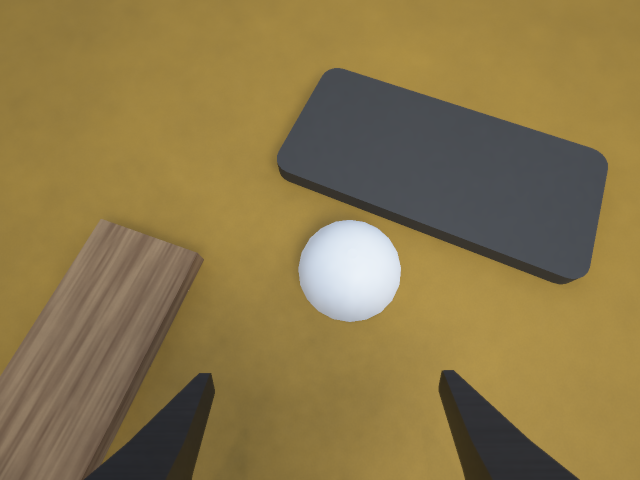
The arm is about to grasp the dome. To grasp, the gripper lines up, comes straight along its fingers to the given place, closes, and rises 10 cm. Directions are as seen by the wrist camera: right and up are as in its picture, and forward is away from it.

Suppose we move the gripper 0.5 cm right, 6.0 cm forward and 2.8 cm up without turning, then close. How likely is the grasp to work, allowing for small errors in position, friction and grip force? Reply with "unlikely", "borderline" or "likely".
borderline
